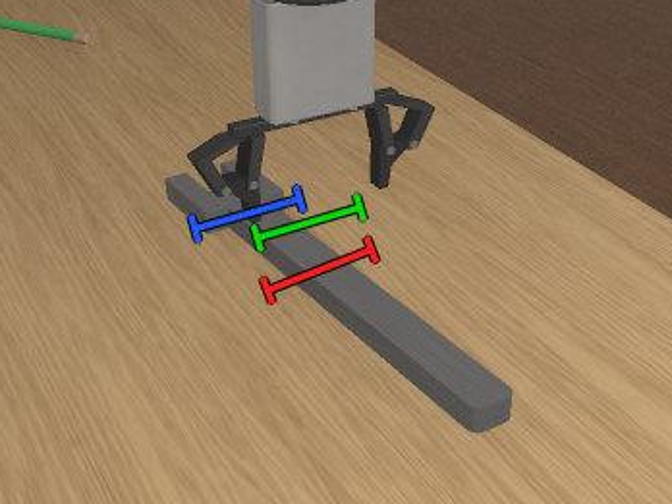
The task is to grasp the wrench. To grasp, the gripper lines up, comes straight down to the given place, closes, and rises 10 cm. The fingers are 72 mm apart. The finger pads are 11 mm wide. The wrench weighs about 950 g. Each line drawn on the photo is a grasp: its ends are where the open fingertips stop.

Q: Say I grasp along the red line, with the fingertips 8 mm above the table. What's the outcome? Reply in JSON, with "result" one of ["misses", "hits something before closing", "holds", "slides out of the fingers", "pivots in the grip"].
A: {"result": "holds"}
